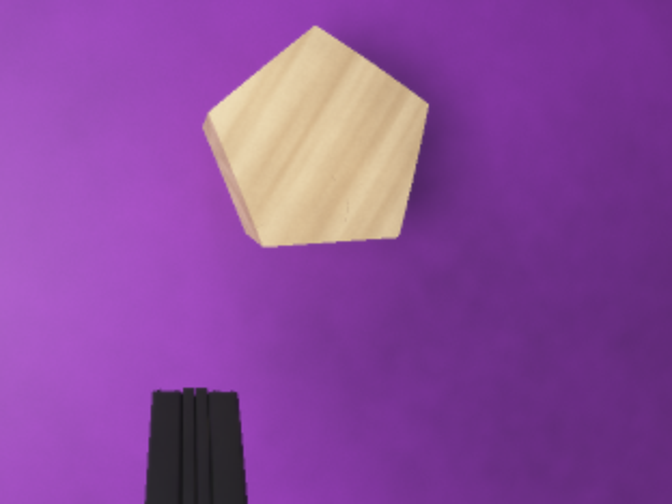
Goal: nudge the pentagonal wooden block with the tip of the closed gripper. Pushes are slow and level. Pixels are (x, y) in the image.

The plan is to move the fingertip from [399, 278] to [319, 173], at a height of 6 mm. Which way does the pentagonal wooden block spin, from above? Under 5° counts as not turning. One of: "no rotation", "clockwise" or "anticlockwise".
no rotation
